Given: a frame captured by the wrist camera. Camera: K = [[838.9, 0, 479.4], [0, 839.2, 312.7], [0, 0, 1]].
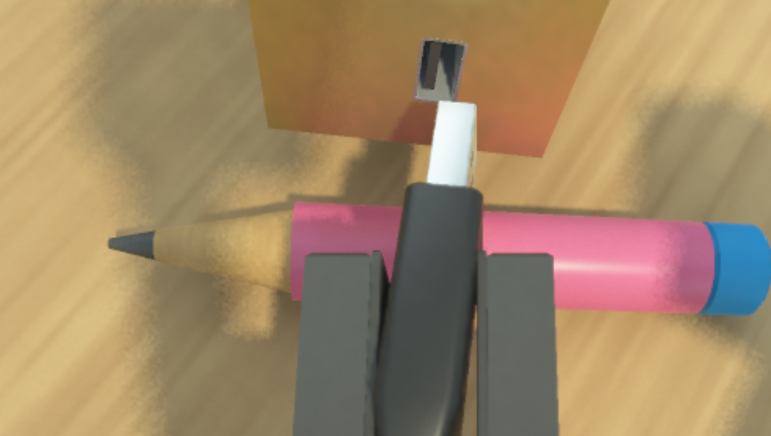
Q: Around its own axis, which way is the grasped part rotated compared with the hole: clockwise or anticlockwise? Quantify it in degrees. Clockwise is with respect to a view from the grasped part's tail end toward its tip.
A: Anticlockwise, 8 degrees
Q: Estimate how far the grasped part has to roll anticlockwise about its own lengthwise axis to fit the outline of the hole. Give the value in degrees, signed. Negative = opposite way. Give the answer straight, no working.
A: -8
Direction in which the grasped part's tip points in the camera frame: [0.10, -0.92, 0.39]
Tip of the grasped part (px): (458, 131)
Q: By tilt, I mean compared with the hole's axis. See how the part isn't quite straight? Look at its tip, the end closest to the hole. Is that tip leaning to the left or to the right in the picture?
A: Right
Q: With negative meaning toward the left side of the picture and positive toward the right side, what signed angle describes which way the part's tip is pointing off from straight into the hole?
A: +4°
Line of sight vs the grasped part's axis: 55 degrees
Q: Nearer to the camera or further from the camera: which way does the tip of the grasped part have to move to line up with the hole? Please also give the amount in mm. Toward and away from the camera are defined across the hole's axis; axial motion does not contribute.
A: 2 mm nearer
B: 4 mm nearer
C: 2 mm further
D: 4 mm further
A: C
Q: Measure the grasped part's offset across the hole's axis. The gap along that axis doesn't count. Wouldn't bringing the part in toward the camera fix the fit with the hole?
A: No
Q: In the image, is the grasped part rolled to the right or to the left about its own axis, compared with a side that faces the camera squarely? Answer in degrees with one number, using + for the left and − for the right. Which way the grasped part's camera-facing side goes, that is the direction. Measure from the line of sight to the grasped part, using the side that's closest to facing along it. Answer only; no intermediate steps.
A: +5
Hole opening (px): (439, 73)
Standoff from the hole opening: 9 mm
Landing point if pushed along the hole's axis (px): (461, 67)
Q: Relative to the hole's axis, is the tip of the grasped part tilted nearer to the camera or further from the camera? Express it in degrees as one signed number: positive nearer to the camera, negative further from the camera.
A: -2
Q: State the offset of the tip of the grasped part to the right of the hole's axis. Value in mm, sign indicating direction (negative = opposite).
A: +3
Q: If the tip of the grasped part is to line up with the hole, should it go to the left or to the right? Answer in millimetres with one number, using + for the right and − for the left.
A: -3
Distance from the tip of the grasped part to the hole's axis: 3 mm
